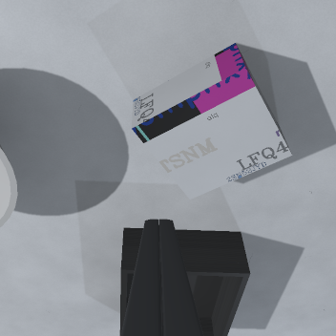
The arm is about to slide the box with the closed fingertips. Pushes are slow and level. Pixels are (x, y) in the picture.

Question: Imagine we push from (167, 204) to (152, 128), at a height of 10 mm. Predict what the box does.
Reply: It slides, and turns clockwise by about 15° (seen from above).
